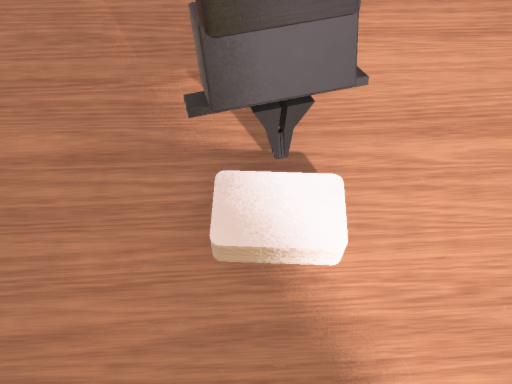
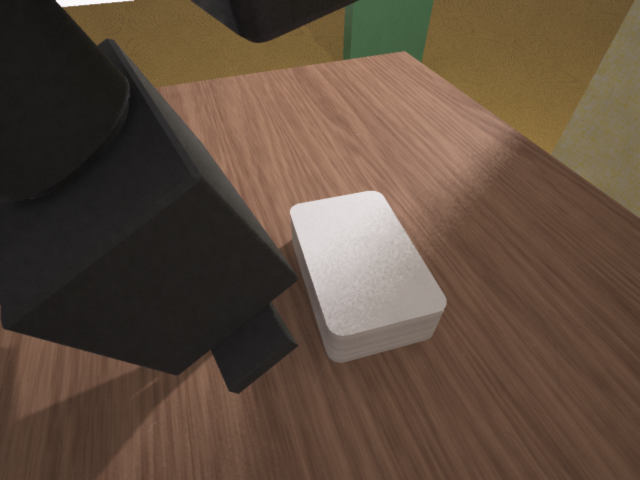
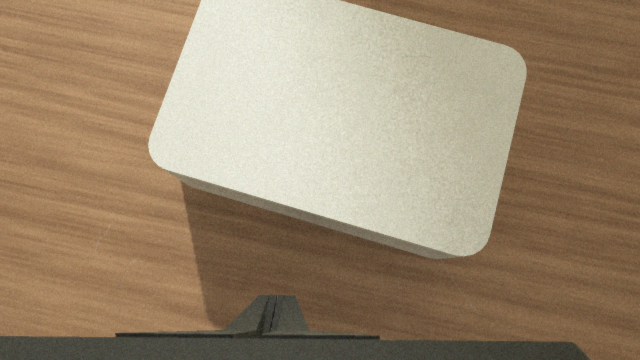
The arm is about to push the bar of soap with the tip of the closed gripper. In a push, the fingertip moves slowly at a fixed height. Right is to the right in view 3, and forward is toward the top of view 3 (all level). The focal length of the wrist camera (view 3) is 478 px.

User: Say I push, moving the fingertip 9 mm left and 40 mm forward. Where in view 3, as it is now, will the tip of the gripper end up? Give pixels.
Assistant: (244, 141)

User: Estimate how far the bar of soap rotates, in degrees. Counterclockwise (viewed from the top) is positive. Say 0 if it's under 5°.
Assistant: -22
